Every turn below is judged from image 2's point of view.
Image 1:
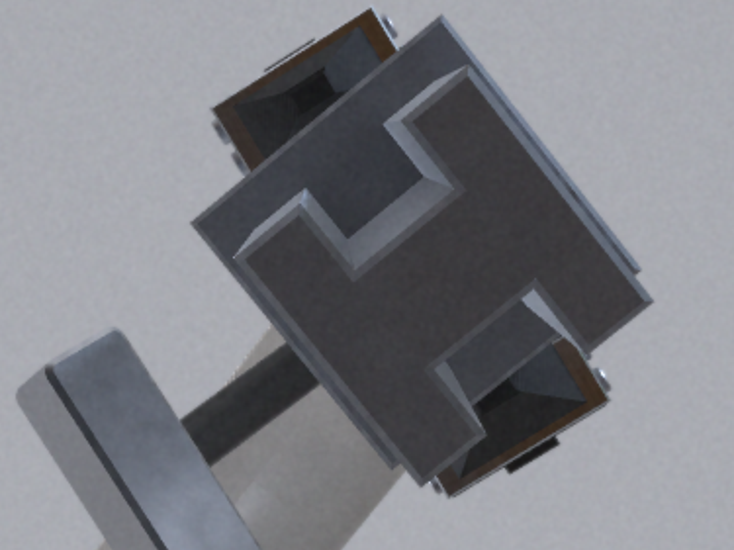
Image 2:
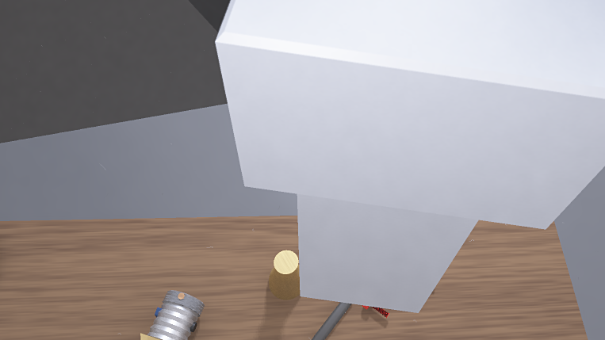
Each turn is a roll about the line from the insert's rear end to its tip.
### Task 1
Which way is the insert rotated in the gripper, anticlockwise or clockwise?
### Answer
clockwise
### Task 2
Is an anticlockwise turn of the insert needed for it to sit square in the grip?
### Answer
yes
